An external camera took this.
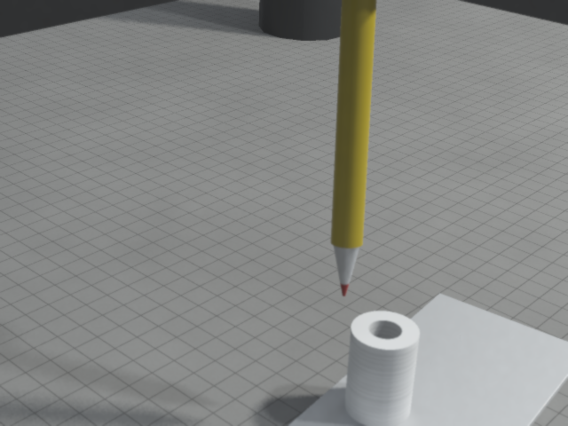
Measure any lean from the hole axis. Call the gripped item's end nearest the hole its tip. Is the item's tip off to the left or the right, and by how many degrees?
The right, 2°

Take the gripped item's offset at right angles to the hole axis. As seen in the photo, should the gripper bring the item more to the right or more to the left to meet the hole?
It should bring it more to the right.

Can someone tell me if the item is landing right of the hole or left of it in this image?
It's landing left of it.

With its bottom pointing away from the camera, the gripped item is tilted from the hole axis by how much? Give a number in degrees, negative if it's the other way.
-10

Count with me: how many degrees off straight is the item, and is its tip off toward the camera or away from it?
10 degrees, toward the camera.

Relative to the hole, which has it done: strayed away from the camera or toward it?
toward
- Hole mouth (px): (385, 329)
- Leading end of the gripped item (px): (343, 295)
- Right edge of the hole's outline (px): (402, 331)
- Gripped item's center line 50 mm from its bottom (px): (354, 99)
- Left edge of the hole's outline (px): (368, 327)
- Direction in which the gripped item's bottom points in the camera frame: [-0.03, 0.96, 0.29]
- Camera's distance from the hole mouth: 24.4 cm
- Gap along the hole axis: 11 mm
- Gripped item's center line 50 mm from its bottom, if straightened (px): (358, 109)
